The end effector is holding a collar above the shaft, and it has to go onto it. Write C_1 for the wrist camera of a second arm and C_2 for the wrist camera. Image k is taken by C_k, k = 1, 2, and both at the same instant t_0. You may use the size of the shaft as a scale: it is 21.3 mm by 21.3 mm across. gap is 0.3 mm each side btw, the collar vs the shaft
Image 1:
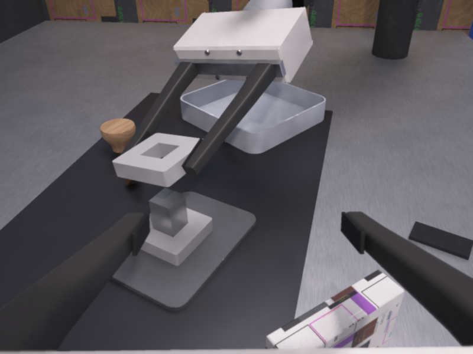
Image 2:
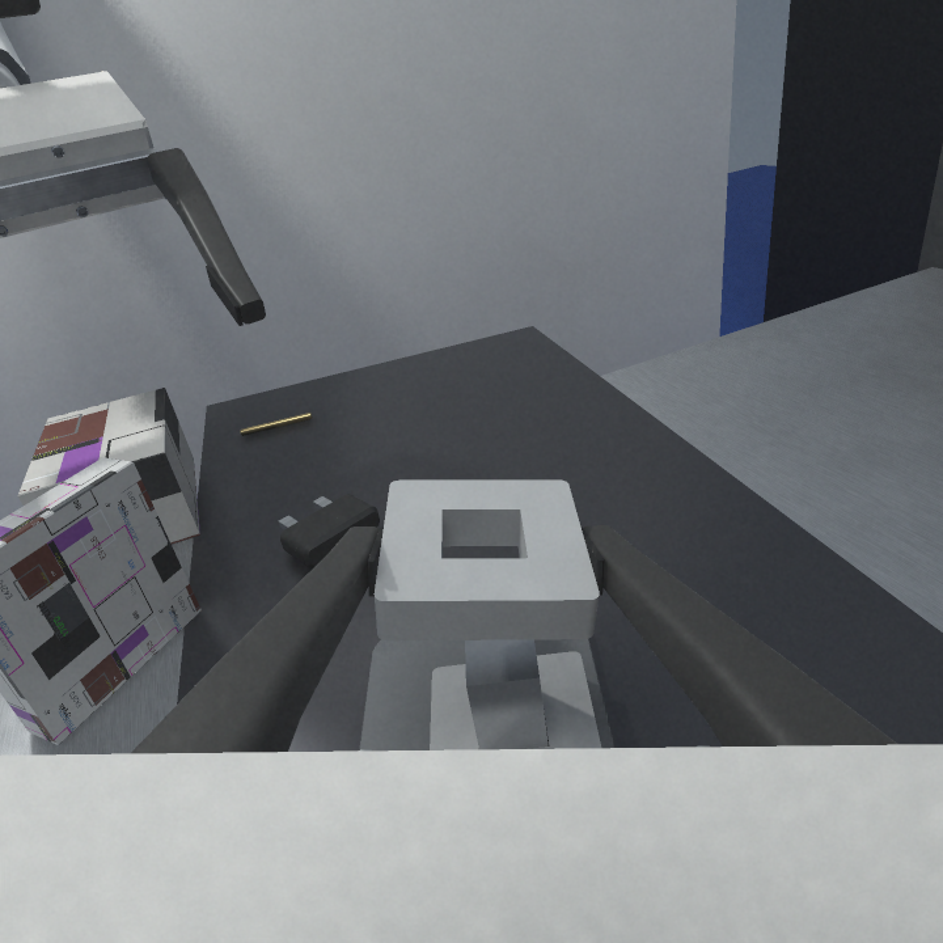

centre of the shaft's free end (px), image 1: (167, 197)
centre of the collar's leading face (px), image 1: (163, 165)
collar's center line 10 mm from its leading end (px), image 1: (160, 153)
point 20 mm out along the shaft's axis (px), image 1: (164, 178)
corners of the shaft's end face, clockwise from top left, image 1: (148, 200), (165, 187), (185, 195), (169, 208)
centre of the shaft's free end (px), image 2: (500, 654)
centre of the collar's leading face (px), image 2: (481, 570)
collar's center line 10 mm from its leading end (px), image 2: (482, 541)
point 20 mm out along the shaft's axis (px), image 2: (492, 604)
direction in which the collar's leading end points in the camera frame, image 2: [-0.01, 0.86, 0.52]
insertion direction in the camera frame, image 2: [0.14, 0.85, 0.51]
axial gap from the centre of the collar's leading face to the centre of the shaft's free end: 33 mm
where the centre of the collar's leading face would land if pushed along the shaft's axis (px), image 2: (496, 654)
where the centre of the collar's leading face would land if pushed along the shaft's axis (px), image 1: (168, 198)
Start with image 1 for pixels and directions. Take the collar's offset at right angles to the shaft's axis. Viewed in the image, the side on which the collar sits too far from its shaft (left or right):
Right
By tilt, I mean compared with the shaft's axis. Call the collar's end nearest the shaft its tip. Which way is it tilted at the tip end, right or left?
right
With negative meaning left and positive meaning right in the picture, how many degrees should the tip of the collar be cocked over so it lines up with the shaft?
-6°
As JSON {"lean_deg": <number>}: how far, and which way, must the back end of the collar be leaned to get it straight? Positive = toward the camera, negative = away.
{"lean_deg": 6}
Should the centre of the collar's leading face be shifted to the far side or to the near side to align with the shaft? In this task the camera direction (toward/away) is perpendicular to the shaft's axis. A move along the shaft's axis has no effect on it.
far side
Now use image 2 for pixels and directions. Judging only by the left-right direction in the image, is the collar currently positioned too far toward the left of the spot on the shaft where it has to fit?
Yes
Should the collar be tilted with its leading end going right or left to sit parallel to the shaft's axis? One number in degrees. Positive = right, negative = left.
9
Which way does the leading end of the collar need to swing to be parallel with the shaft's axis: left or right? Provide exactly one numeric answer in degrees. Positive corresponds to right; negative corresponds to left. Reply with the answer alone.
9
